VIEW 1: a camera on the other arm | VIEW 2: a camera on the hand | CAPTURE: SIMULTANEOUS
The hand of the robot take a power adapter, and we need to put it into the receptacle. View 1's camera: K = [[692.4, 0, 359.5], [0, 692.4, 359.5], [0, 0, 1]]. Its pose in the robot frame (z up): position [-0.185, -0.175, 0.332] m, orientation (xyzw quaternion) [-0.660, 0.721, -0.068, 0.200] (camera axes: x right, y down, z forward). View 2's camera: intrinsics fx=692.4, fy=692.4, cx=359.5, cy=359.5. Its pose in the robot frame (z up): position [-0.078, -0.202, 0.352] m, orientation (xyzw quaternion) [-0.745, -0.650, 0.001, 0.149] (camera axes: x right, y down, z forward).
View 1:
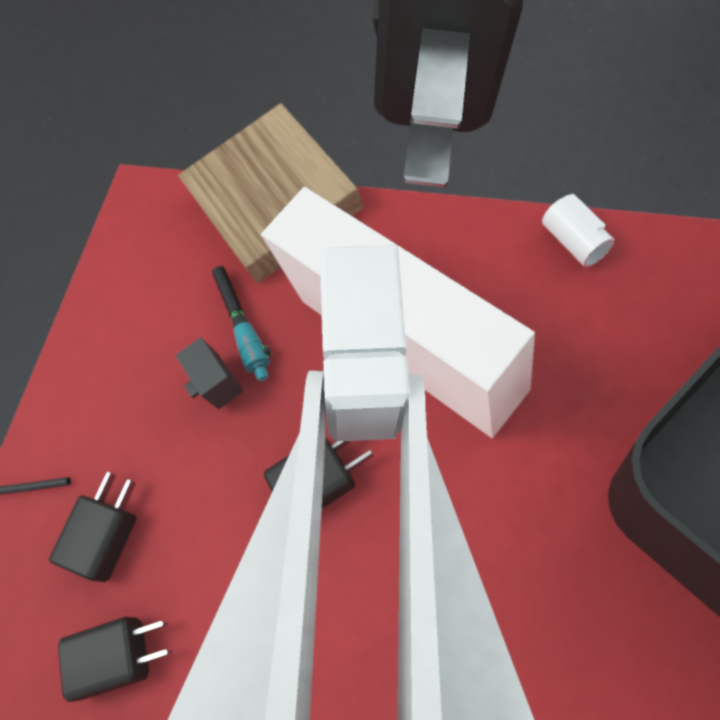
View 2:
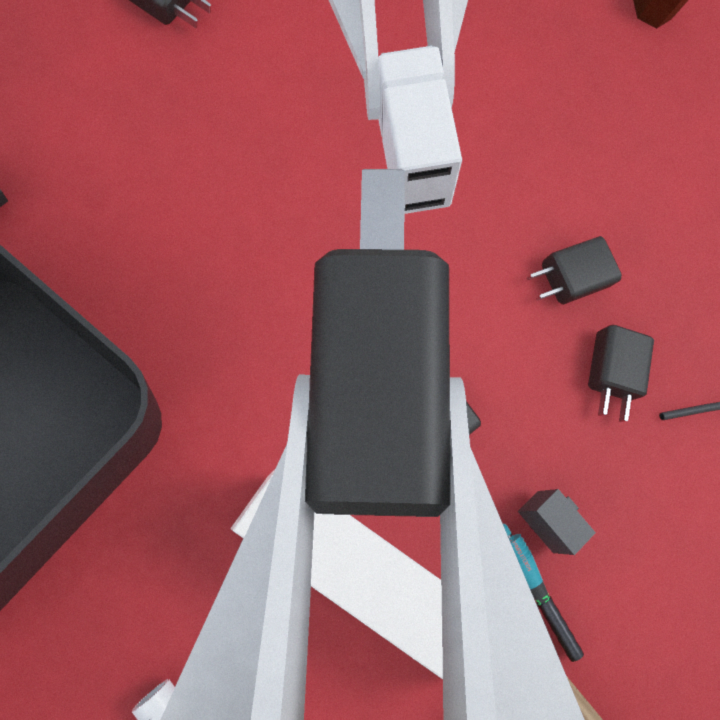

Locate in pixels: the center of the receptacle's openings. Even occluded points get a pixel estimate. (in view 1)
(358, 276)
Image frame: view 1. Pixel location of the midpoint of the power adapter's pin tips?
(429, 155)
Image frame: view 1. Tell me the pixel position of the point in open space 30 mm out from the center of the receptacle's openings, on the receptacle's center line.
(349, 121)
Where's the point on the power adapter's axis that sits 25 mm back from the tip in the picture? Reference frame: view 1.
(445, 16)
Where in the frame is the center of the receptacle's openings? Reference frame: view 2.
(426, 190)
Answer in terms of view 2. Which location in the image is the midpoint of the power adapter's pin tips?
(383, 189)
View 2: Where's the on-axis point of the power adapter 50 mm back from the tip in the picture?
(377, 515)
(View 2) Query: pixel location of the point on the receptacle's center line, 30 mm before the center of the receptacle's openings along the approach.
(457, 344)
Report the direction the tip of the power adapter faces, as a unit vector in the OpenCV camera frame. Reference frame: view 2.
[0.02, -0.97, 0.22]
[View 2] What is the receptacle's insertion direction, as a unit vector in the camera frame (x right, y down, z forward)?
[-0.16, -0.96, 0.21]
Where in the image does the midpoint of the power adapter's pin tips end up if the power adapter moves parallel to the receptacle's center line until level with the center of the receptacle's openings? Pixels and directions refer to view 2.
(375, 145)
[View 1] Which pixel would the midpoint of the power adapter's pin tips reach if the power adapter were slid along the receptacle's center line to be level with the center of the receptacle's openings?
(435, 204)
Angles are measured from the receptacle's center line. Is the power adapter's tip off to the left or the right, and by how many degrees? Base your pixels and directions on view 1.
The left, 10°
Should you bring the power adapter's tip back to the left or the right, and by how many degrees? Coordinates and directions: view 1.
The right, 10°
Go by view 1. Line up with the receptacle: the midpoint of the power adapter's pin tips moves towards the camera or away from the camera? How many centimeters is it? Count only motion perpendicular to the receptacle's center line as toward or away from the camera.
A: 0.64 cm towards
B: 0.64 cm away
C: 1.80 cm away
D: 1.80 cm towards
C
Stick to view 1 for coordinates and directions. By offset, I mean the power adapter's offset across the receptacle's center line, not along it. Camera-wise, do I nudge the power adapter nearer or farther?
farther
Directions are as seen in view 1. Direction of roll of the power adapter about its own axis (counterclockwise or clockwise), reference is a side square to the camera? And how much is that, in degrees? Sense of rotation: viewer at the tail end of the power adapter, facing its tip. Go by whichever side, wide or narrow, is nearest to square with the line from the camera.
counterclockwise, 2 degrees
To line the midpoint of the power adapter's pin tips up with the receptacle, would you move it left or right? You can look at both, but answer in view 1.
left
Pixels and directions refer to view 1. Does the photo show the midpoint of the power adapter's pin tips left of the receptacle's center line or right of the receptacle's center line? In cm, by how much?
right, 1.17 cm
